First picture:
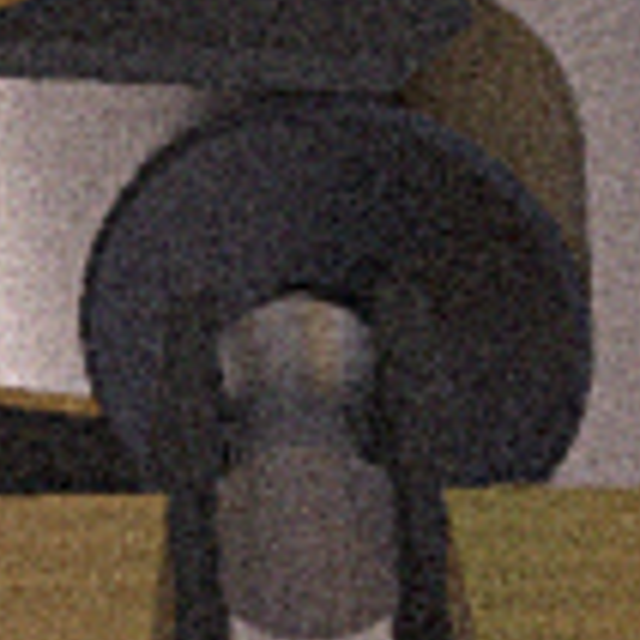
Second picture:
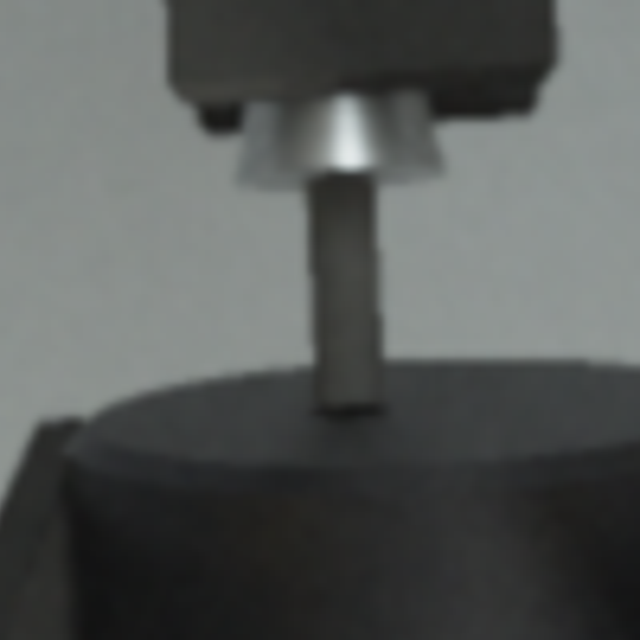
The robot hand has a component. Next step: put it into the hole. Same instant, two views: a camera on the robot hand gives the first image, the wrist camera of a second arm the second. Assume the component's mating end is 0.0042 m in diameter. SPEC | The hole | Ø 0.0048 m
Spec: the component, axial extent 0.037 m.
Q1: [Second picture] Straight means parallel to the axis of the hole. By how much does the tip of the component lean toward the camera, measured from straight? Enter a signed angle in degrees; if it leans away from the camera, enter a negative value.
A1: 9°
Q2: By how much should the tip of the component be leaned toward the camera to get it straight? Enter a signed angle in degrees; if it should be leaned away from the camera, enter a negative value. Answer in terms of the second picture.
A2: -9°
